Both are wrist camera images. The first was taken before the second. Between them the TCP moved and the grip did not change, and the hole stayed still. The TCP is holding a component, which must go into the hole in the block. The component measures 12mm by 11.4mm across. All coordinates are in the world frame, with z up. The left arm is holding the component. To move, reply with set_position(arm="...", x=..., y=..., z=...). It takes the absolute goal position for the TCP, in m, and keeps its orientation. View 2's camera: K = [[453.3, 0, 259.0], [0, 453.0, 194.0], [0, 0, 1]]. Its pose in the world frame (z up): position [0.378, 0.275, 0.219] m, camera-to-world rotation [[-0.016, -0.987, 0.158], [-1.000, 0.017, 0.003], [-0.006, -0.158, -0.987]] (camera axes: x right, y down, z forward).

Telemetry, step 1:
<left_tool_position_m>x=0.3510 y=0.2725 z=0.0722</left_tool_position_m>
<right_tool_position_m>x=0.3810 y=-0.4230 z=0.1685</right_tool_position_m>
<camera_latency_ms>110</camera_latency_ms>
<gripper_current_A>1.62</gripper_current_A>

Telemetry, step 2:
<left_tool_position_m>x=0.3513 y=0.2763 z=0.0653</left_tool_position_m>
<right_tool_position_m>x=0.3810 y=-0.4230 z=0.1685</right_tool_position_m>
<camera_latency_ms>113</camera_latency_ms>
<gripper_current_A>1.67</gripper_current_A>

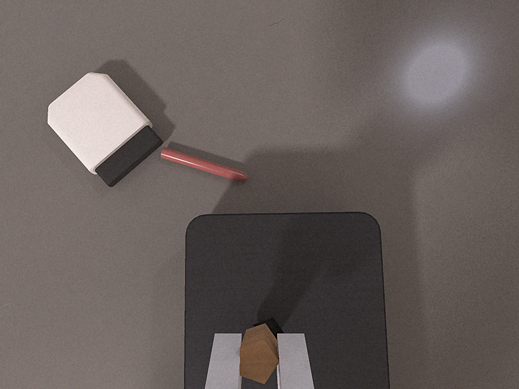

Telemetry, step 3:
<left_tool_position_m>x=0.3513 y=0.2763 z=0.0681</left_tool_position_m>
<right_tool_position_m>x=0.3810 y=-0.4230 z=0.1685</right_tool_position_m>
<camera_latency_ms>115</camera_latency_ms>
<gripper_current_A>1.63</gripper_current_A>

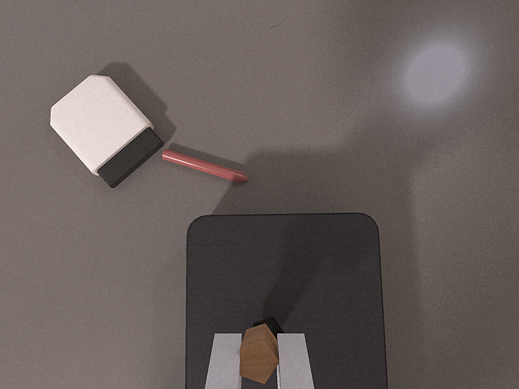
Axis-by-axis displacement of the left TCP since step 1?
x=0.0003 y=0.0038 z=-0.0041
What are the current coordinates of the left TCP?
x=0.3513 y=0.2763 z=0.0681
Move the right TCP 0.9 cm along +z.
set_position(arm="right", x=0.3810, y=-0.4230, z=0.1775)
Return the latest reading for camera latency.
115 ms
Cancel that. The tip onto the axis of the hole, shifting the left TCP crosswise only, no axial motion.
set_position(arm="left", x=0.3522, y=0.2733, z=0.0681)
